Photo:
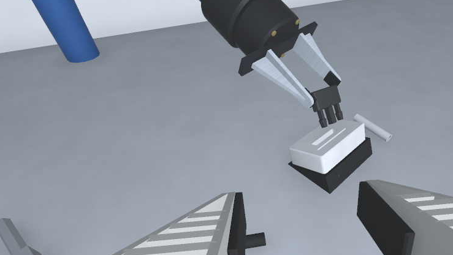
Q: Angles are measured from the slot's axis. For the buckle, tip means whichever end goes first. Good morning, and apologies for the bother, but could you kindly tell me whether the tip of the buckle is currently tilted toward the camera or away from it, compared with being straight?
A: Toward
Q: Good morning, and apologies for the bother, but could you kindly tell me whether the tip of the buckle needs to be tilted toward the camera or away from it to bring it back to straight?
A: Away
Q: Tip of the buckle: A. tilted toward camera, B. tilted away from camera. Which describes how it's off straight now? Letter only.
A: A
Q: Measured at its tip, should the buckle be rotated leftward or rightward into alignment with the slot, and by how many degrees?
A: Leftward, 8°
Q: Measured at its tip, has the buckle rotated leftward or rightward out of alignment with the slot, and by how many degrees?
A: Rightward, 8°
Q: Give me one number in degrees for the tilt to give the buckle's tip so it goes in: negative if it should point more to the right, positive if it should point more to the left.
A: +8°
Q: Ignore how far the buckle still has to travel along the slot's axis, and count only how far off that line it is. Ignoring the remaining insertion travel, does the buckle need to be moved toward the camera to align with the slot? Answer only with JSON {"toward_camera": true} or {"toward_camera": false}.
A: {"toward_camera": true}
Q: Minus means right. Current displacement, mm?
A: -10 mm
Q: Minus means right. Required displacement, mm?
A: 10 mm
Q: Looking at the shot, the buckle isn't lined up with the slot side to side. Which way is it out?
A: Right
